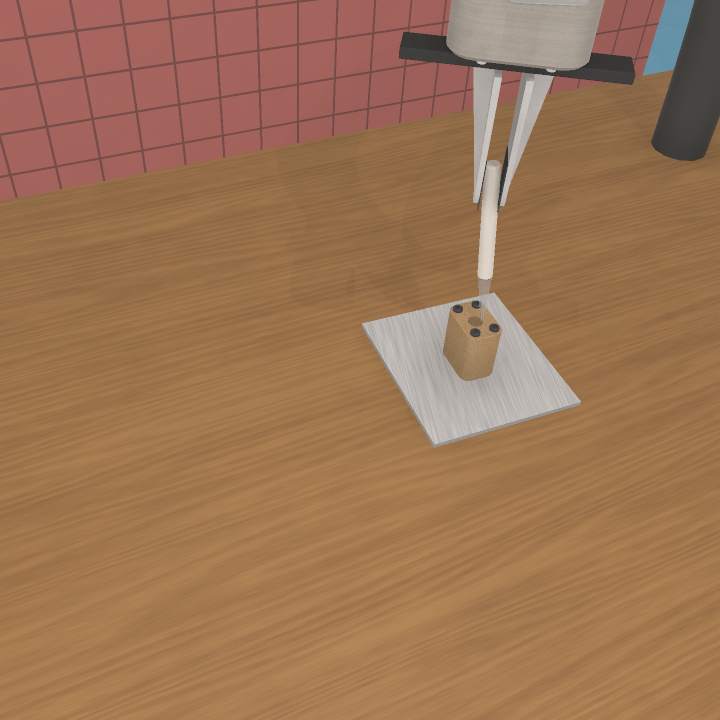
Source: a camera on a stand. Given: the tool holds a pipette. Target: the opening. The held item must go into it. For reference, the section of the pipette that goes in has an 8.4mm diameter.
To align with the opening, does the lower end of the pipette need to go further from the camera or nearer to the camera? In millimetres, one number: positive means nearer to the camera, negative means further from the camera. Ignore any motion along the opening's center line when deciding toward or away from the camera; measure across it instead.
1
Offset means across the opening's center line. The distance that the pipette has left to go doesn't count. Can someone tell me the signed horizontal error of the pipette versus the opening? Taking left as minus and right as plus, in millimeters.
+4 mm
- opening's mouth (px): [475, 321]
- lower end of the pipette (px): [481, 320]
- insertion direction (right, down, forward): [-0.05, 0.71, 0.70]
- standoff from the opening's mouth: 0 mm
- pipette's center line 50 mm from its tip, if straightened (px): [494, 258]
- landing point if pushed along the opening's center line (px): [481, 321]
